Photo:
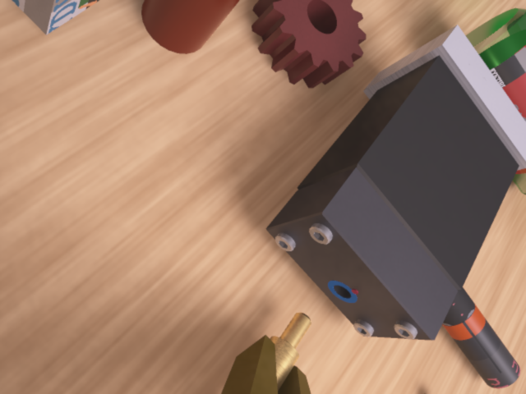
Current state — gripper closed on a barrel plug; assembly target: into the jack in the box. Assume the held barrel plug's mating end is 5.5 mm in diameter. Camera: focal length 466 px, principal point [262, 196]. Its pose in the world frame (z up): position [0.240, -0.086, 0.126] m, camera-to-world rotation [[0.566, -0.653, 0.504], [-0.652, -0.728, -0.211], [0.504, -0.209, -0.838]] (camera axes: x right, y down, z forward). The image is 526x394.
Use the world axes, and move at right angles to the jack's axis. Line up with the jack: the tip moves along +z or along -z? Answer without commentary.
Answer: +z

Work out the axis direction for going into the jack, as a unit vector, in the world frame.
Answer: [1.00, 0.00, 0.00]

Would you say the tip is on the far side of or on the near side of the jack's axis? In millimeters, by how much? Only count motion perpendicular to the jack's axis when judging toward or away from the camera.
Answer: far side, 5 mm

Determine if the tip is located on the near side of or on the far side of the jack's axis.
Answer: far side

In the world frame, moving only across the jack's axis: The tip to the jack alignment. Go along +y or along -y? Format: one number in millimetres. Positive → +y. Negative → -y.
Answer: -2

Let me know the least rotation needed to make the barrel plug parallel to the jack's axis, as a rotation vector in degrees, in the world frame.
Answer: [0, -1, 0]

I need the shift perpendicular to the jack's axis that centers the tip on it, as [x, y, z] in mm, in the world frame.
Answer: [0.0, -2.1, 6.7]
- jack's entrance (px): [342, 291]
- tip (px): [304, 316]
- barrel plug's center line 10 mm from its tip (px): [286, 344]
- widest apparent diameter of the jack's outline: 20 px
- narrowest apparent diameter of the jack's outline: 9 px
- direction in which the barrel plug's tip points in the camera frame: [0.56, -0.65, 0.51]
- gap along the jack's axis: 11 mm
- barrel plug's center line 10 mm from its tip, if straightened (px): [286, 344]
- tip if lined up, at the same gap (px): [323, 321]
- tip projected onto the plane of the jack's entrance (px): [323, 288]
